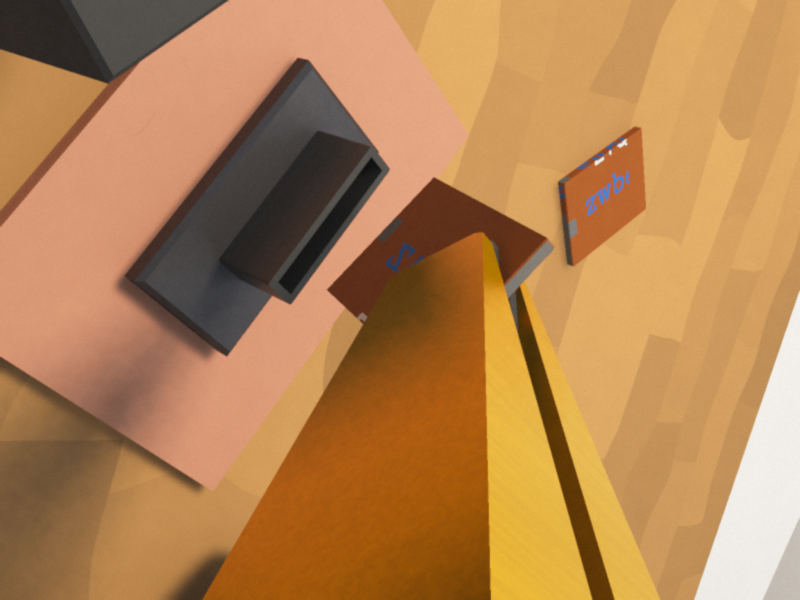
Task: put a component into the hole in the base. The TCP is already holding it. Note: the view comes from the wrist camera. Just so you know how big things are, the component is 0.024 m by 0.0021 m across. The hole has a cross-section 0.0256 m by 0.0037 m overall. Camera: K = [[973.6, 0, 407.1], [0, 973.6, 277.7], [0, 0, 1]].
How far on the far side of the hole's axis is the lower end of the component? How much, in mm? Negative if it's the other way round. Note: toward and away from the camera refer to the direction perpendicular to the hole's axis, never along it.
2

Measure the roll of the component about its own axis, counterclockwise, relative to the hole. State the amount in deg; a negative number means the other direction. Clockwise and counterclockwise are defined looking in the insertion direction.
0

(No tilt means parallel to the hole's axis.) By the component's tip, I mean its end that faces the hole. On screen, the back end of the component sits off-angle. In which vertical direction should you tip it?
Up

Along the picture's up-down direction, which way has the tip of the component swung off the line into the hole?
Upward

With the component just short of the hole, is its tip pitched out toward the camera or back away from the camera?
Back away from the camera

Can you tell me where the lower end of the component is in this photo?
(384, 237)

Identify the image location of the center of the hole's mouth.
(331, 224)

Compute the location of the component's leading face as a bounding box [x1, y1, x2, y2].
[326, 176, 441, 297]

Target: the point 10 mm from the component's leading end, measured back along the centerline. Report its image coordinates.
(412, 257)

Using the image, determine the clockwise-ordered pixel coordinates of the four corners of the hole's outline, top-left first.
(371, 156), (382, 170), (290, 294), (277, 282)

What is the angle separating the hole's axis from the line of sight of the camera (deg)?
43°

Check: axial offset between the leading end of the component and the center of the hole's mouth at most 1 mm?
No

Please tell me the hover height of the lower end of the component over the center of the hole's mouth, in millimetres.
10 mm

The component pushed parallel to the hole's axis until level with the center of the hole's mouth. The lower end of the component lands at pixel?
(341, 220)
